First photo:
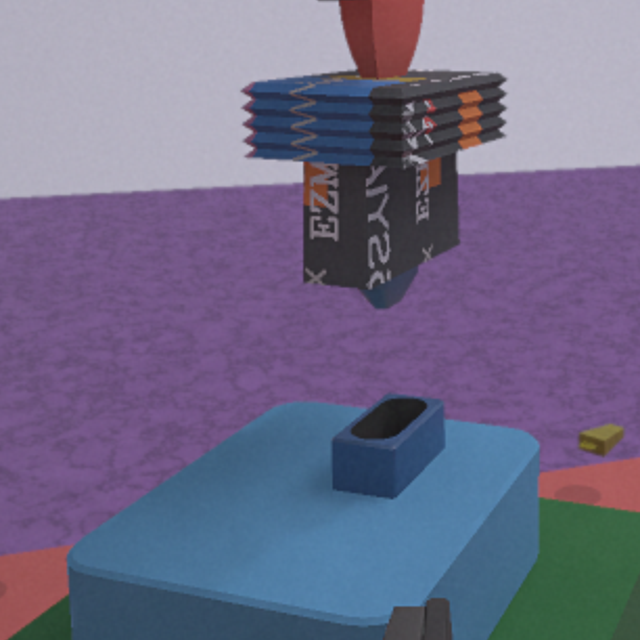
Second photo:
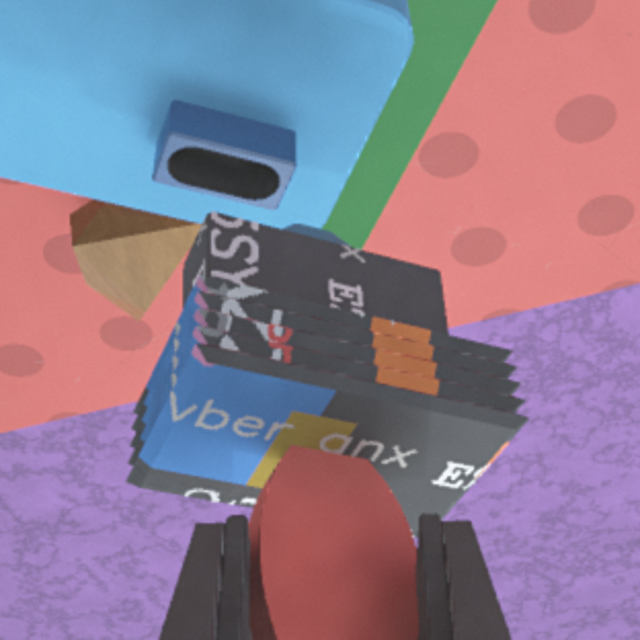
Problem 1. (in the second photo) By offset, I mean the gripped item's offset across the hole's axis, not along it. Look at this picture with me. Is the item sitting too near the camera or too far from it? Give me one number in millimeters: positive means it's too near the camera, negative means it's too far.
+1.6 mm
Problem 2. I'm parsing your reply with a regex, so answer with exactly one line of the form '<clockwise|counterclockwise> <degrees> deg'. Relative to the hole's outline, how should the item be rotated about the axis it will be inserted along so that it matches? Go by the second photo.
counterclockwise 2 deg
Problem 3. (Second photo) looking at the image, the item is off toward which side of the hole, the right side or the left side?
the right side
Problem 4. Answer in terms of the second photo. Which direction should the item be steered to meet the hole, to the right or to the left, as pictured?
It should be steered to the left.
